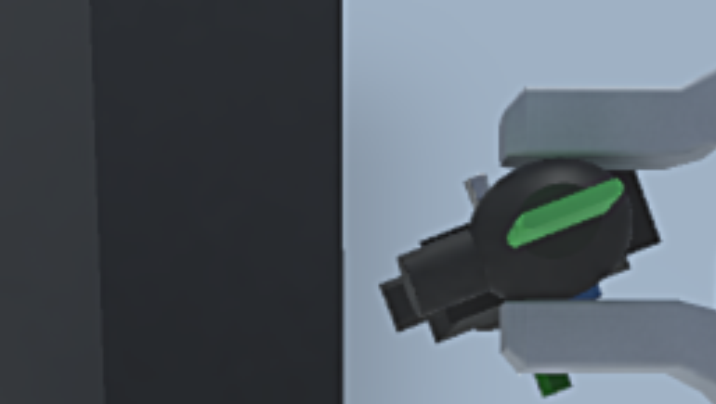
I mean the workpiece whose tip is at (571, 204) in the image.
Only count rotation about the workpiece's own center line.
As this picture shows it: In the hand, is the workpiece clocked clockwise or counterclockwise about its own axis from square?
counterclockwise
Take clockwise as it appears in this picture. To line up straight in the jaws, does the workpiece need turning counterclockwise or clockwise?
clockwise
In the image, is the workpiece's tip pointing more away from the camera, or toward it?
toward
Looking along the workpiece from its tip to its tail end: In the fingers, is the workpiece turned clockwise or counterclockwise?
counterclockwise
